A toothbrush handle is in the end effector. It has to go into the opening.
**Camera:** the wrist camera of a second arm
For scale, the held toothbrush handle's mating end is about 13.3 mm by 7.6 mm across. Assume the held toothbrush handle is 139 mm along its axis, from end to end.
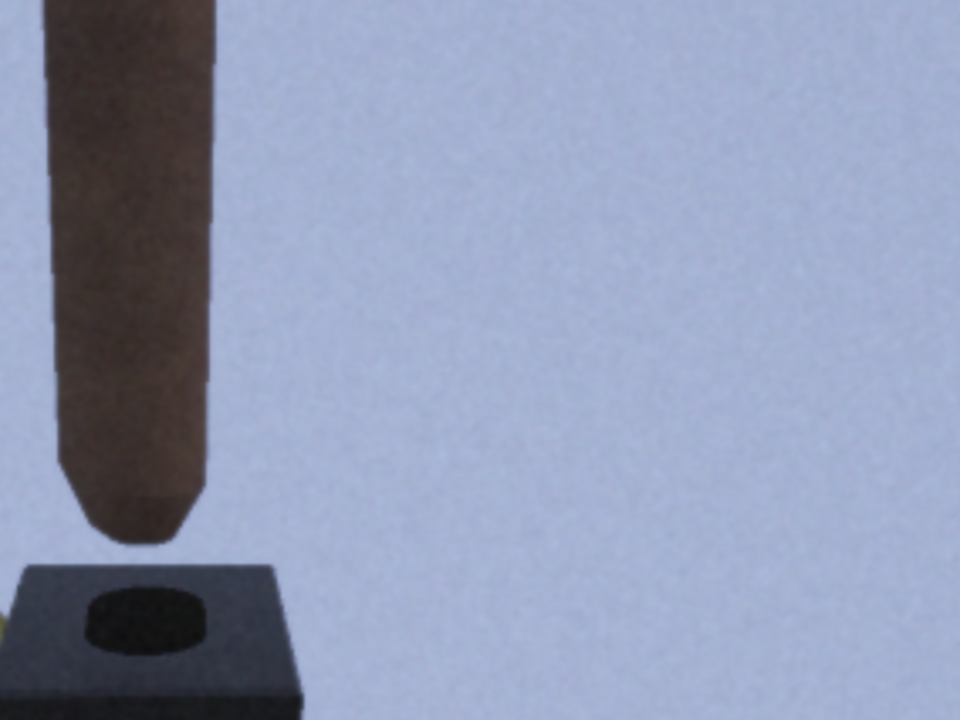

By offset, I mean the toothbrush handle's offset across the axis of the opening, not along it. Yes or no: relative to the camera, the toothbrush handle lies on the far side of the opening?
No
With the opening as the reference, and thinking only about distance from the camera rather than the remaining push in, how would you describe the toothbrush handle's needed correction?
Further from the camera
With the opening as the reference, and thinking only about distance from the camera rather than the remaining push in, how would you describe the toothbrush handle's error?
Closer to the camera than the target
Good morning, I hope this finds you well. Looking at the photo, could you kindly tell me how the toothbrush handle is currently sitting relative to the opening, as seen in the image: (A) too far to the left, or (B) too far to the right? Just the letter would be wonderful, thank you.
A
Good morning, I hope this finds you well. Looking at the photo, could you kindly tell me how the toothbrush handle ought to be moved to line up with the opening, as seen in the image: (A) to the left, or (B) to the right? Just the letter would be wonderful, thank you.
B
